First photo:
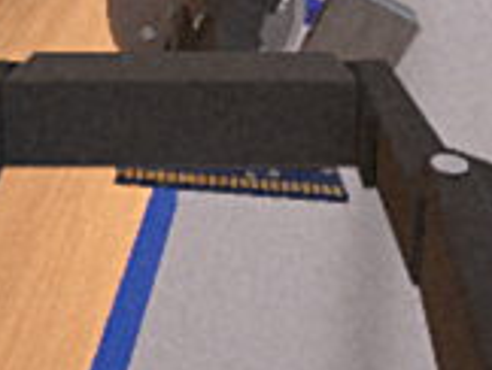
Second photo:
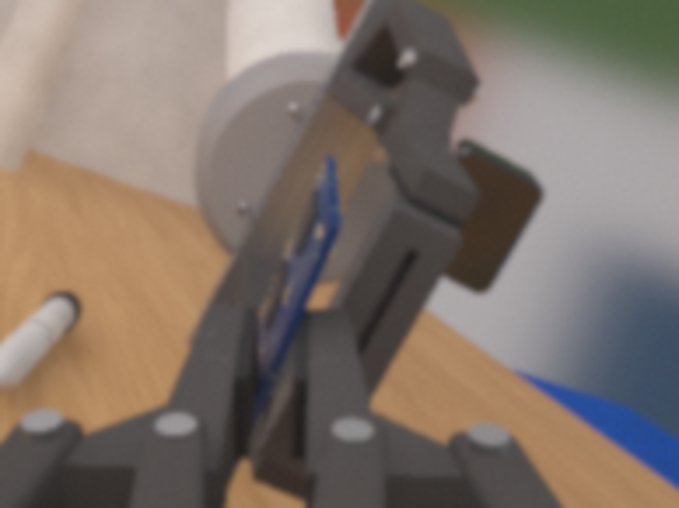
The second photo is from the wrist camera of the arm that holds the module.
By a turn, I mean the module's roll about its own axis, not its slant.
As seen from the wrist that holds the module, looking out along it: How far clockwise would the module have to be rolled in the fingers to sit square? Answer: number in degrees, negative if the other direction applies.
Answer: -20.8

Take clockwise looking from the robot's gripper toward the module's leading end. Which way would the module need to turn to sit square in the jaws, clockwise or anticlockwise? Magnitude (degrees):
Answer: 20.8° anticlockwise

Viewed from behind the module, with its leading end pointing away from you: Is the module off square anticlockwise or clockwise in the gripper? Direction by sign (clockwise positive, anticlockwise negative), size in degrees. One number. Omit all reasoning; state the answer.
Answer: 20.8

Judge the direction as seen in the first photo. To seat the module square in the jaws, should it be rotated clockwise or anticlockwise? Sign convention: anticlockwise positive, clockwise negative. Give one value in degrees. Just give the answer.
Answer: -20.8
